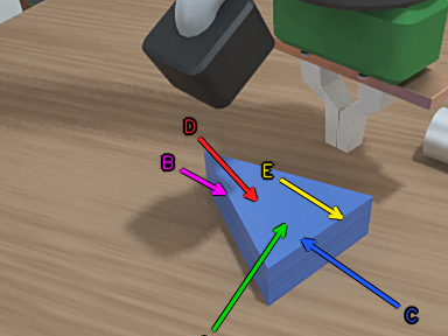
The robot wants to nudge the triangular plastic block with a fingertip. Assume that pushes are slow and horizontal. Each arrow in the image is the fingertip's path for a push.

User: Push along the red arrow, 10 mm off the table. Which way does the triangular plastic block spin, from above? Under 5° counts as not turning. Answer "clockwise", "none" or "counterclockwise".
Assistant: counterclockwise
